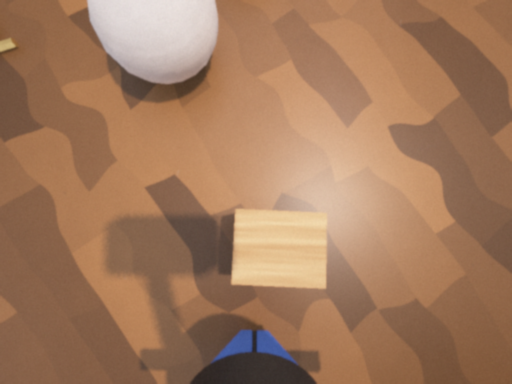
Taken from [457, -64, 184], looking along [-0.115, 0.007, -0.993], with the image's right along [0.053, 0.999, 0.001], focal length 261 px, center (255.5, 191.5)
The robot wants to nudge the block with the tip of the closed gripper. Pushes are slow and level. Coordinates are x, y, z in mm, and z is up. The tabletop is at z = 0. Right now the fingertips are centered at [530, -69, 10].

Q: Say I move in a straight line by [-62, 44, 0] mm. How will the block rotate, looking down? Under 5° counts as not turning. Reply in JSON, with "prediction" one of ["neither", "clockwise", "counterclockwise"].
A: {"prediction": "counterclockwise"}
